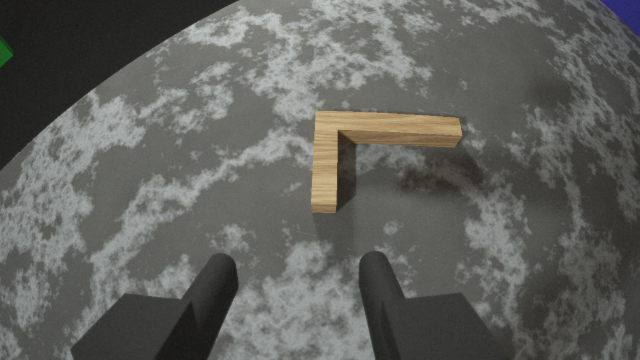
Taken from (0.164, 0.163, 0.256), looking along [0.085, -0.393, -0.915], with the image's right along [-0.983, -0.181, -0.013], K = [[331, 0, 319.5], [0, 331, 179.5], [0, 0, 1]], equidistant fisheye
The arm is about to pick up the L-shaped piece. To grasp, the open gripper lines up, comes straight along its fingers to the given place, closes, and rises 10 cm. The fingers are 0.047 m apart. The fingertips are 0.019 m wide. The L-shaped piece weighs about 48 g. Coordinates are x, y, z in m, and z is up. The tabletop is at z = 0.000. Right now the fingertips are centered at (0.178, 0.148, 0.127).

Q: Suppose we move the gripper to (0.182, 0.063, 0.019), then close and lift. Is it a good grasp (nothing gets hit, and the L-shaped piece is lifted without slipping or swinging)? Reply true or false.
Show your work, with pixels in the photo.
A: Open fingertips: (294, 184) and (354, 182)
Their height above the table: 0.019 m
Way in: clear.
The fingers overlap it by 0.010 m from their tips.
Width at the pads: 0.019 m
Once gripped, the pads press on it about 5° from head-on.
Weight: about 48 g
Center of mass: (368, 142)
The pads can hold that.
Answer: true

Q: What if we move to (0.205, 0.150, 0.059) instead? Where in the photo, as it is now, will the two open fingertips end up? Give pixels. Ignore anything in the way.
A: (224, 282) and (300, 283)

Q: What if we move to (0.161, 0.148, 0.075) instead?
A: (291, 292) and (378, 289)

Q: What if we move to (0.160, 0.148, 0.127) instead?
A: (282, 283) and (403, 278)

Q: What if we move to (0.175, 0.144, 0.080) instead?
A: (266, 278) and (355, 276)

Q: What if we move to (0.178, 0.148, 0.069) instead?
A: (264, 287) and (347, 286)

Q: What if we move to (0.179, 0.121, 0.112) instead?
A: (258, 219) and (361, 217)

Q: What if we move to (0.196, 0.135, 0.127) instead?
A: (205, 232) and (318, 231)

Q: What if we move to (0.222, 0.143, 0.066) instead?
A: (197, 261) and (273, 263)
